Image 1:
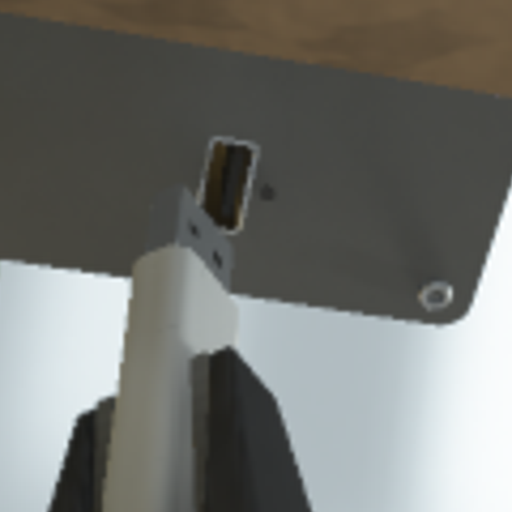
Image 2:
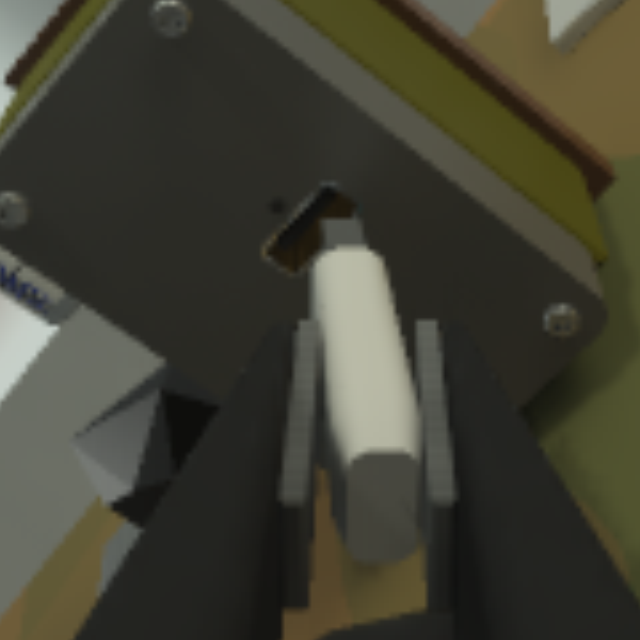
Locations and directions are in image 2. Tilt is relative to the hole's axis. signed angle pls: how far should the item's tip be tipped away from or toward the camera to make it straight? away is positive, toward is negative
-6°
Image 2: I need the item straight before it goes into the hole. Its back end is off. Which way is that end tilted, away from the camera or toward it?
Toward the camera.
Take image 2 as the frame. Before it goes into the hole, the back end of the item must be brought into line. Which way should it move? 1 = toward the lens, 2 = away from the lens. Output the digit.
2
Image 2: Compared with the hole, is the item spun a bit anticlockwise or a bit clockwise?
anticlockwise
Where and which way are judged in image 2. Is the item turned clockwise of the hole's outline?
No.
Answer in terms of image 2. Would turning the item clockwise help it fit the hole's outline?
Yes.
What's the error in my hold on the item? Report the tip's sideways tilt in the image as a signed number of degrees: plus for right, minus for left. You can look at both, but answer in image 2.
-4°
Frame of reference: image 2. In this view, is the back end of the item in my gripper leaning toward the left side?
No
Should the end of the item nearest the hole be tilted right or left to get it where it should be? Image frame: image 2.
right
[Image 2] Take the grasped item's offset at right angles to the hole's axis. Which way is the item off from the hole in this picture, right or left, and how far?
Right, 3.9 mm
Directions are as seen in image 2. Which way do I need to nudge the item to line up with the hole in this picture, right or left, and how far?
Left, 3.9 mm
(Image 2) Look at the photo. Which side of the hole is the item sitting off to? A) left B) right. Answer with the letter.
B
